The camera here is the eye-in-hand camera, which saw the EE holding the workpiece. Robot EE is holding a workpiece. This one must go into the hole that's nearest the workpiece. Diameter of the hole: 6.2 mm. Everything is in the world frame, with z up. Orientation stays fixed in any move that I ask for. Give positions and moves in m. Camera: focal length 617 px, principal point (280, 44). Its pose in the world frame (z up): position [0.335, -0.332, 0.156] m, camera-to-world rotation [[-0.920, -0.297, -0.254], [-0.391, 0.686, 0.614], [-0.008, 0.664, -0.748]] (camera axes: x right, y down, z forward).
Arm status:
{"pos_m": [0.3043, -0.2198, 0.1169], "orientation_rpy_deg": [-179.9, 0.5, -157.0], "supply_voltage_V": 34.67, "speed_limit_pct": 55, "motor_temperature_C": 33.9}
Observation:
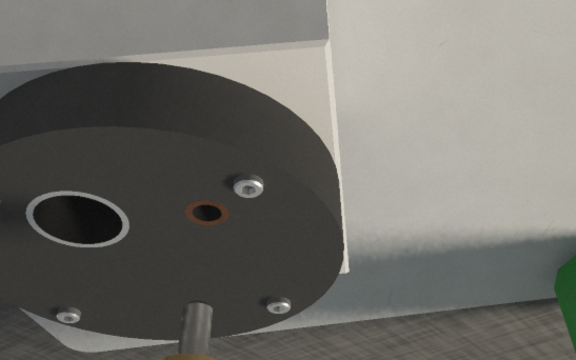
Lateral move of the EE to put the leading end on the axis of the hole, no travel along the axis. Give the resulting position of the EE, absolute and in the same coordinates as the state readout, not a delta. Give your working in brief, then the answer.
Now at [0.3043, -0.2198, 0.1169]
Move by [0.0005, -0.0004, 0.0000]
x: 0.3043 + 0.0005 = 0.3048
y: -0.2198 - 0.0004 = -0.2202
z: 0.1169 + 0.0000 = 0.1169
Answer: [0.3048, -0.2202, 0.1169]
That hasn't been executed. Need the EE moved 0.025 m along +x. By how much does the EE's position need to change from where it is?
[0.0250, 0.0000, 0.0000]
